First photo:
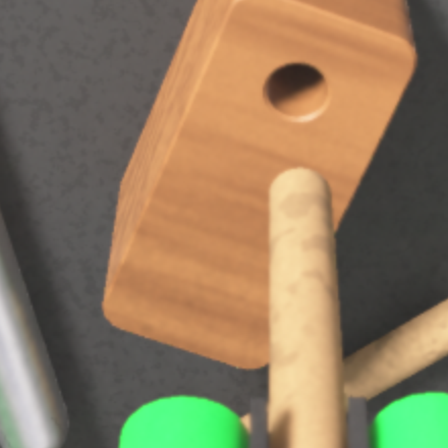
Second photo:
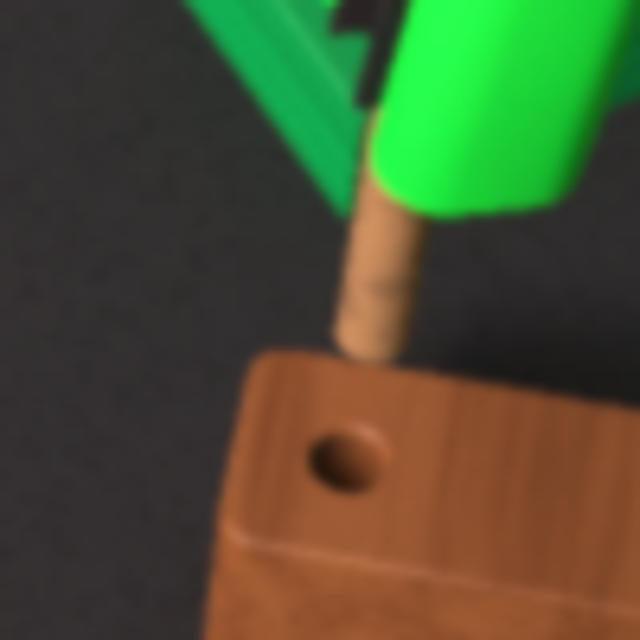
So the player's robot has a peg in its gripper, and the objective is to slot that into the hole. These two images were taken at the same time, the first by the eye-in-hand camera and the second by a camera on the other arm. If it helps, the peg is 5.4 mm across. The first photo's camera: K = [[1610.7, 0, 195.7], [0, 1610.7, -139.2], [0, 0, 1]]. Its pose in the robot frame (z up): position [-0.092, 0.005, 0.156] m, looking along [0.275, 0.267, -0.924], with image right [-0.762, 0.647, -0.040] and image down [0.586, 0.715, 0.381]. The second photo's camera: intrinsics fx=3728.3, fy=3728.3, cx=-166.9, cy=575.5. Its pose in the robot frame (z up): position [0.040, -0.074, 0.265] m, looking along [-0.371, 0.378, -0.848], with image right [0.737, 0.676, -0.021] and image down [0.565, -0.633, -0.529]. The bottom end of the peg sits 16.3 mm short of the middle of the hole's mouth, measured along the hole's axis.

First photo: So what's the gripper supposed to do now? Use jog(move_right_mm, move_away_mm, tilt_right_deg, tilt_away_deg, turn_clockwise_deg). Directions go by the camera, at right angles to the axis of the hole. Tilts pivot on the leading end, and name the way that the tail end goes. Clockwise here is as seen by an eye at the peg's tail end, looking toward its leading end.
jog(0.0, -0.2, 0, 0, 0)
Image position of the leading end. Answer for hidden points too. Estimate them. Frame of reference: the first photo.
[300, 191]
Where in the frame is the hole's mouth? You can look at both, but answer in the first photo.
[297, 92]
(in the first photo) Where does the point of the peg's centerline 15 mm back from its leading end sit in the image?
[304, 300]
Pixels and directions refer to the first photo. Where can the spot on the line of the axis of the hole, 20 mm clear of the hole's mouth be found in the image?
[301, 213]
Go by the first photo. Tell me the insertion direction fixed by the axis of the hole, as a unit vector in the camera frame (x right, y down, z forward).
[0.04, -0.38, 0.92]
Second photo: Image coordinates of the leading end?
[372, 337]
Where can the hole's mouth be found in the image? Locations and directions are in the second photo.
[348, 459]
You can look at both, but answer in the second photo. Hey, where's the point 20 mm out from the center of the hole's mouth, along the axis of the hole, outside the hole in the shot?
[374, 308]
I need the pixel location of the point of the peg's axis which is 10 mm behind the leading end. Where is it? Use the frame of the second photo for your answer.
[386, 256]
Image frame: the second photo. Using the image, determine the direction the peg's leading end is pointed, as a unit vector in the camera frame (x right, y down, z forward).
[0.02, 0.53, 0.85]
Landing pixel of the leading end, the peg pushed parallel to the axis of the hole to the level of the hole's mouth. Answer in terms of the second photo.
[351, 459]
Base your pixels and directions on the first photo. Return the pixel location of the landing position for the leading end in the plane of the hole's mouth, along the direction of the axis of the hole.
[297, 94]
